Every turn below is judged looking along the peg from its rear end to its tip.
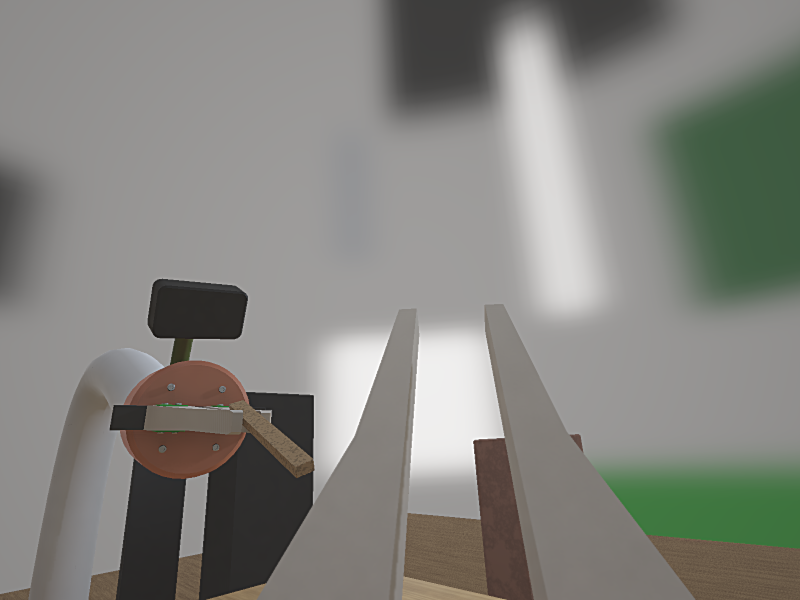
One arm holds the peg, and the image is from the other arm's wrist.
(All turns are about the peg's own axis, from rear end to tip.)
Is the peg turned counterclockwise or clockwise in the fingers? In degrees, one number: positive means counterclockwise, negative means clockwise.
-18
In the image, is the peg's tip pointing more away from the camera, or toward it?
Toward
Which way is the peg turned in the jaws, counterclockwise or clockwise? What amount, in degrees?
Clockwise, 18 degrees
